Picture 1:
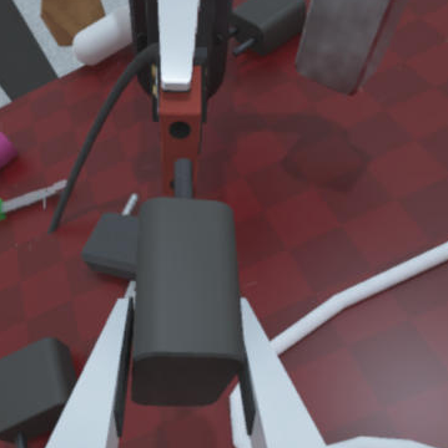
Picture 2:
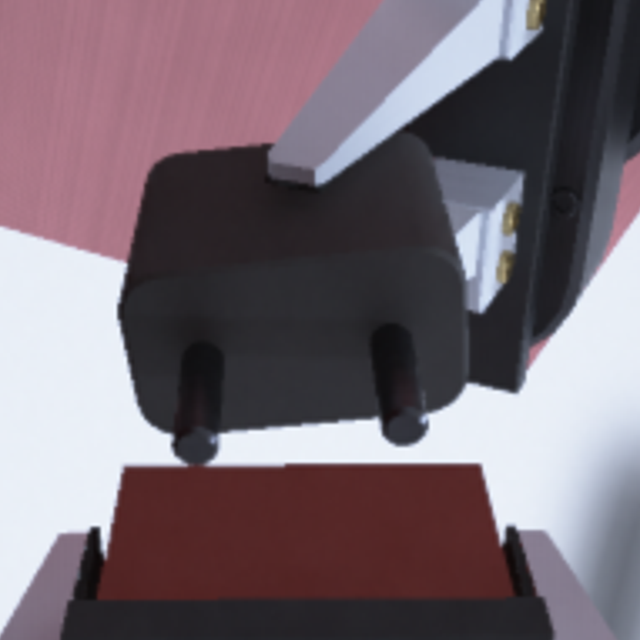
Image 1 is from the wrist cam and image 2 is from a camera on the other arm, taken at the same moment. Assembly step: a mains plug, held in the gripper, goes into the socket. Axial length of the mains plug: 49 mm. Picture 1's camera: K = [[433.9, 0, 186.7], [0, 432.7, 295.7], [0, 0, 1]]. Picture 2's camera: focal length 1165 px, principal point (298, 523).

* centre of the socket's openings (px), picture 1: (179, 159)
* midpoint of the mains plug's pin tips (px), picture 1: (179, 191)
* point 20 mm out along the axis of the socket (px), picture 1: (178, 221)
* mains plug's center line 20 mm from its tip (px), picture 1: (179, 260)
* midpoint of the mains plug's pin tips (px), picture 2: (299, 439)
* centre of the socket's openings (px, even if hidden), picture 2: (302, 509)
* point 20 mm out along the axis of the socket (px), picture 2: (298, 388)
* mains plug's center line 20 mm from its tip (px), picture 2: (296, 331)
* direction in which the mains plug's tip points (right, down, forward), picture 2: [0.02, 0.62, -0.79]
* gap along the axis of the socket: 10.7 mm
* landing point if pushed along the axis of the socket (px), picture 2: (301, 509)
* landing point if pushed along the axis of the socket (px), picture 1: (179, 159)

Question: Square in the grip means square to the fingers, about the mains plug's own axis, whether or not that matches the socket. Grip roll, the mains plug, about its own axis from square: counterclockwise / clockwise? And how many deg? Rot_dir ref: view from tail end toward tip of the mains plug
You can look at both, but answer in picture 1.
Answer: clockwise, 6 deg

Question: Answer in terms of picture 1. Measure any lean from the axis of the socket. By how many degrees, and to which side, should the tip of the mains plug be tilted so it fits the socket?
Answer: 2° to the right

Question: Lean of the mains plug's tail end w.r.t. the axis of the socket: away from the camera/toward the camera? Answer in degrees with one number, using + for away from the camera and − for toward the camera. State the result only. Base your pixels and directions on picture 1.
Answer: 0

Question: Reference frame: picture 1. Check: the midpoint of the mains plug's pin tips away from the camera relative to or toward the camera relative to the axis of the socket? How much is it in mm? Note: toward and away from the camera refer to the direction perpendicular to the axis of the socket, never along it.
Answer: 0.0 mm

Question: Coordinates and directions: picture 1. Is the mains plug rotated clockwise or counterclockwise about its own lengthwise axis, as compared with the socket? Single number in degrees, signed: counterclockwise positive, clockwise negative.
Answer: -6

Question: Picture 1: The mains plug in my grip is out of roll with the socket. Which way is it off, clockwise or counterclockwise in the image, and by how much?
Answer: Clockwise, by 6°.
